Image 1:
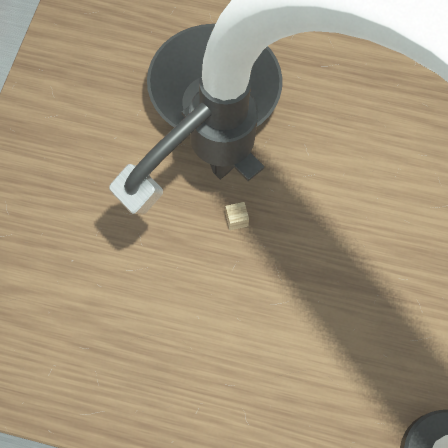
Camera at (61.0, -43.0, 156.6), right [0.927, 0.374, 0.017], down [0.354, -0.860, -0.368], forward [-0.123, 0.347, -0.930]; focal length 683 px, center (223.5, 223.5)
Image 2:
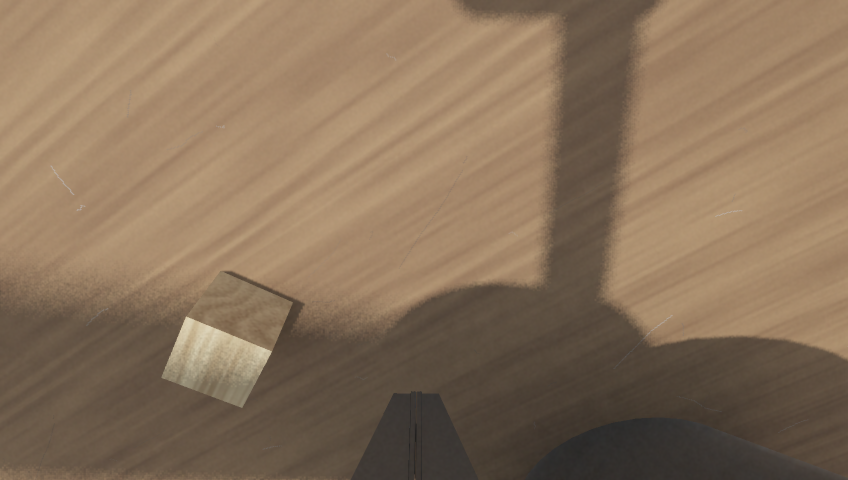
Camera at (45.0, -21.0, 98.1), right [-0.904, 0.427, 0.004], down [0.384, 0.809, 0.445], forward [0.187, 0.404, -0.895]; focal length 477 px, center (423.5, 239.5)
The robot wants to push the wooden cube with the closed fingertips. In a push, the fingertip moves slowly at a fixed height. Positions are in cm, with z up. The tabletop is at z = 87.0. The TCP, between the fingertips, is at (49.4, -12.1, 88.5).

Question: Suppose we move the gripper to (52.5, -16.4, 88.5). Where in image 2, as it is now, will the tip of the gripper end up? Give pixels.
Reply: (226, 332)

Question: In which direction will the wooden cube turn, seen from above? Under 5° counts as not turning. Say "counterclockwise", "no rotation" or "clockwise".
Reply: counterclockwise
